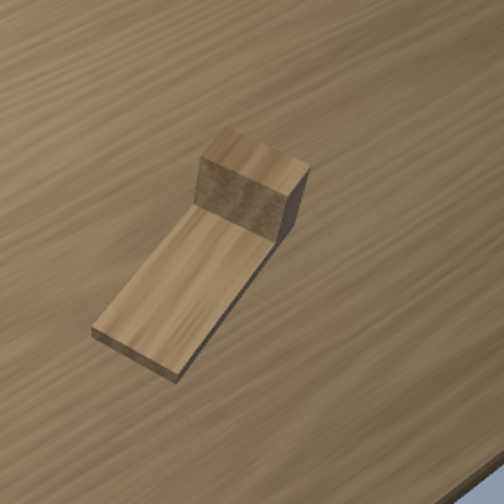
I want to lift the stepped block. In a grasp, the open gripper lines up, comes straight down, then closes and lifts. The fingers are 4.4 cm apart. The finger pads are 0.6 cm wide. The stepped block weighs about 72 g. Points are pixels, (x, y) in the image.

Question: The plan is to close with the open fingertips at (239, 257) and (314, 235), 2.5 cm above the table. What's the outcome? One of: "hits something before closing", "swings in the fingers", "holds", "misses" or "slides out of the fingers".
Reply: misses
